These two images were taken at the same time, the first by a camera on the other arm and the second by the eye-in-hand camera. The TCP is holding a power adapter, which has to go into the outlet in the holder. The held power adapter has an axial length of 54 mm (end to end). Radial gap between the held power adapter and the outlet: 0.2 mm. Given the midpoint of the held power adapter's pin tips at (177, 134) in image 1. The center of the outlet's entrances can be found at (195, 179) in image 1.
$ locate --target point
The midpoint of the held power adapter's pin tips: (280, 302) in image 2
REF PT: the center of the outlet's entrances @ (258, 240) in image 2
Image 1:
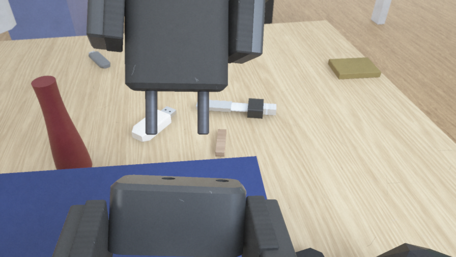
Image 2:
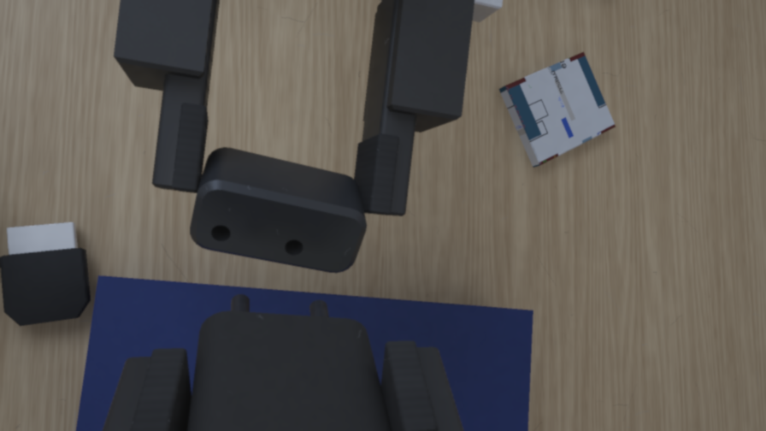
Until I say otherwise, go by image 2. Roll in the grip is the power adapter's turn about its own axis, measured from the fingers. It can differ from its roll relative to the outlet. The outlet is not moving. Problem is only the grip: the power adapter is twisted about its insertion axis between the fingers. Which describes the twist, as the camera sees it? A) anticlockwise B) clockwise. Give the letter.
B
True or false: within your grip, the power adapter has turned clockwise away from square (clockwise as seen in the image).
True
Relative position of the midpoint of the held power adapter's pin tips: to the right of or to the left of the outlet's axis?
Right
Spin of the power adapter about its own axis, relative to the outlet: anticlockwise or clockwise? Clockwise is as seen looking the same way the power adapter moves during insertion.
Anticlockwise
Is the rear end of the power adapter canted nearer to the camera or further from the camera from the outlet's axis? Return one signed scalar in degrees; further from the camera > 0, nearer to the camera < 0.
-1
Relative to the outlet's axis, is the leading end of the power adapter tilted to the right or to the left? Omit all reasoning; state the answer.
Left
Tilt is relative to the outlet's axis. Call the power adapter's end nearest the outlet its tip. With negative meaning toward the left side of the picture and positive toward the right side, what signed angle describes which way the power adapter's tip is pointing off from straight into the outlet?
-3°
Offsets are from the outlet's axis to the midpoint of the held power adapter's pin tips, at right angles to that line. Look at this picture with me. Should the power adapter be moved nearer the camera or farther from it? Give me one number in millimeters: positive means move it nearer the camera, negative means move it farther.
+8.1 mm
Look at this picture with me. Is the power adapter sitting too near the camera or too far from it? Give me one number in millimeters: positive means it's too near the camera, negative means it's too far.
-8.1 mm
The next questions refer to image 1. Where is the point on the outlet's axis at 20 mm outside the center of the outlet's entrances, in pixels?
(198, 123)
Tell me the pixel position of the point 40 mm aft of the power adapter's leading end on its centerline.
(177, 25)
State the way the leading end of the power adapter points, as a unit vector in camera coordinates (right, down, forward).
[-0.01, 1.00, 0.05]
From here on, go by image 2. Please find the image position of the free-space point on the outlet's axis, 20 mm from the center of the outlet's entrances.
(254, 287)
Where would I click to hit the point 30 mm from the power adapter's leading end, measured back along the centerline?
(285, 393)
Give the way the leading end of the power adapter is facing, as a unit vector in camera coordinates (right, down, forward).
[-0.19, -0.49, 0.85]
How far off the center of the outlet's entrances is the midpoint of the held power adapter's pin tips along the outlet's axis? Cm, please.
1.53 cm
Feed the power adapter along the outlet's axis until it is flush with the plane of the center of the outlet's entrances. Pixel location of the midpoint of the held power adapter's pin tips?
(280, 267)
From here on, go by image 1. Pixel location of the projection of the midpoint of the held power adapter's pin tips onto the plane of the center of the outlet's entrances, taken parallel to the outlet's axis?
(175, 175)
